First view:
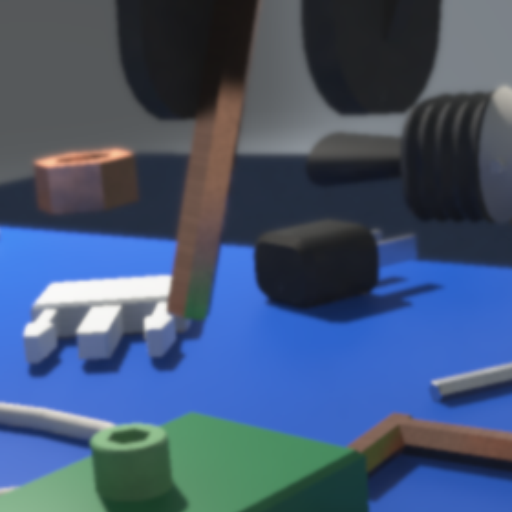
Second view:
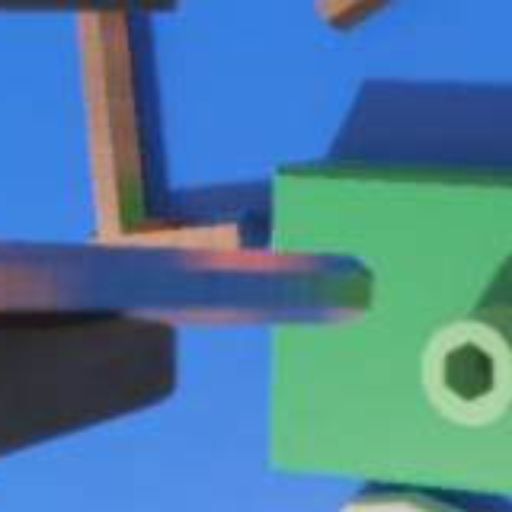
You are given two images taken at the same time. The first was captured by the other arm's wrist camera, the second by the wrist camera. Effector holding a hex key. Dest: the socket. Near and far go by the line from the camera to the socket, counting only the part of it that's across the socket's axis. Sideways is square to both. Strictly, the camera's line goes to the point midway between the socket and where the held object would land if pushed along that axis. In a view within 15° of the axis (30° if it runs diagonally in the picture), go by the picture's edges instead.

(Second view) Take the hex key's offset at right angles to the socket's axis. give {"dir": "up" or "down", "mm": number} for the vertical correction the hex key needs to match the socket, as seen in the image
{"dir": "down", "mm": 11.3}

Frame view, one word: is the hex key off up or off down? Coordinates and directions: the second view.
up

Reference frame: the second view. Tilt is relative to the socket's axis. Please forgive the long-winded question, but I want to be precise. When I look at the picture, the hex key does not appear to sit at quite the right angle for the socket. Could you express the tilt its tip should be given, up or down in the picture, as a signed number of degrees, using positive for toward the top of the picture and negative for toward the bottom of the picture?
+12°

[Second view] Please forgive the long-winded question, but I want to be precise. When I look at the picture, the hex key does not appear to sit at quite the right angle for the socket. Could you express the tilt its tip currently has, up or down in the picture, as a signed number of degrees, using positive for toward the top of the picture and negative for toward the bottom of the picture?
-12°

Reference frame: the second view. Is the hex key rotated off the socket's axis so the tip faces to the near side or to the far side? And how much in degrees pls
Near side, 7°

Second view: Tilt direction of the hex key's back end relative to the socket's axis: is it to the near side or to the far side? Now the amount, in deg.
Far side, 7°
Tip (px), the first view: (187, 314)
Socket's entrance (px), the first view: (128, 436)
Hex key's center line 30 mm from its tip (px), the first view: (224, 85)
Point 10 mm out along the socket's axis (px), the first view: (121, 368)
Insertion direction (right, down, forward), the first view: [0.12, 0.97, 0.22]
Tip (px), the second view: (352, 288)
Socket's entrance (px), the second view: (468, 371)
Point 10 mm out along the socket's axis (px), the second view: (419, 394)
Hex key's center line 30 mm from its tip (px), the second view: (67, 285)
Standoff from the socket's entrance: 18.5 mm
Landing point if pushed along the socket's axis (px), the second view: (451, 259)
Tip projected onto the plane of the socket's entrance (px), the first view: (199, 446)

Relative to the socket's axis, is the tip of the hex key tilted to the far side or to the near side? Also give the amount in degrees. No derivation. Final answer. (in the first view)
Near side, 1°
